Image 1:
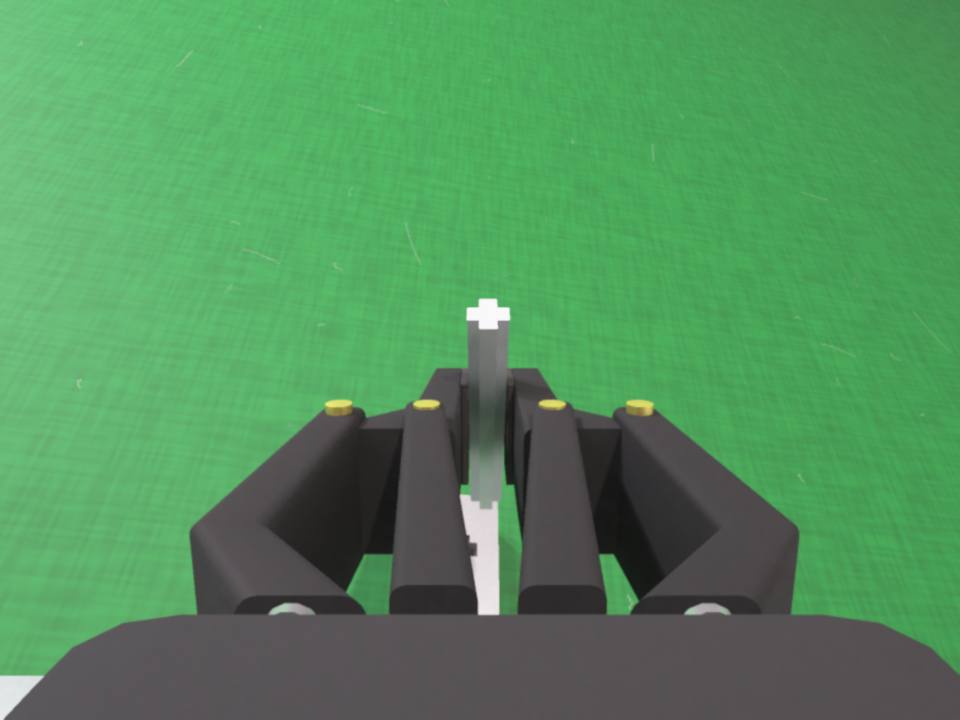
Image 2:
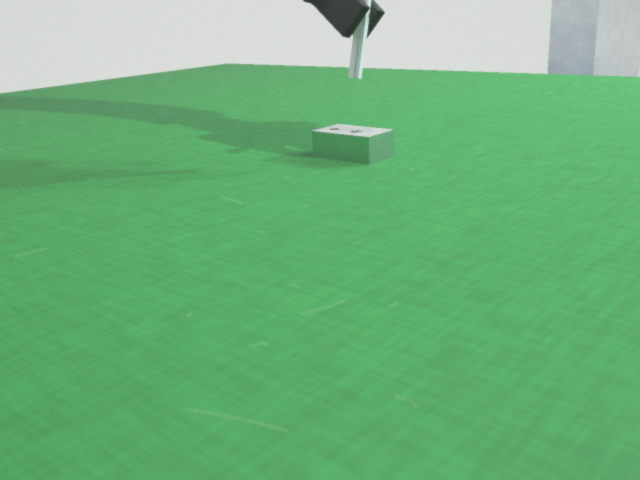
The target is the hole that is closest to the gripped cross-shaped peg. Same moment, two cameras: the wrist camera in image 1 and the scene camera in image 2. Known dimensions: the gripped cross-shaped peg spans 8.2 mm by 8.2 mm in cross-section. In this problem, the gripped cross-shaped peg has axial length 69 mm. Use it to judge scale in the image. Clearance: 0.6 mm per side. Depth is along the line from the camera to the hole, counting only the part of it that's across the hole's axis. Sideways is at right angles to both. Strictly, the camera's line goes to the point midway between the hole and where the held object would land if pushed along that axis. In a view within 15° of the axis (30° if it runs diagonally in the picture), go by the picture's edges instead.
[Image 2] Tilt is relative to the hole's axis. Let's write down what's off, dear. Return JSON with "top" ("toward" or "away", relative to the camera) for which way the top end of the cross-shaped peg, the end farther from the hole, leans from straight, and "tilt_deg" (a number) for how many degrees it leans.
{"top": "away", "tilt_deg": 8}

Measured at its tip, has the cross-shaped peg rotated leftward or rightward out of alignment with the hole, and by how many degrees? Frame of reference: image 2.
Leftward, 9°
